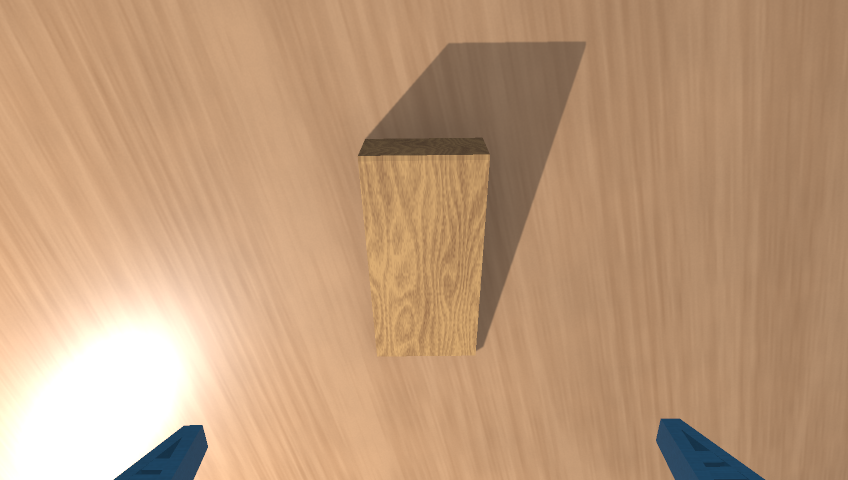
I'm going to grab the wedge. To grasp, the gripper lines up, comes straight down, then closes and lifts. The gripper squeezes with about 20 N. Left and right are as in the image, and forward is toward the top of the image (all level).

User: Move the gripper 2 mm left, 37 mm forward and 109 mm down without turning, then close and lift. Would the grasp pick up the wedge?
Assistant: Yes.
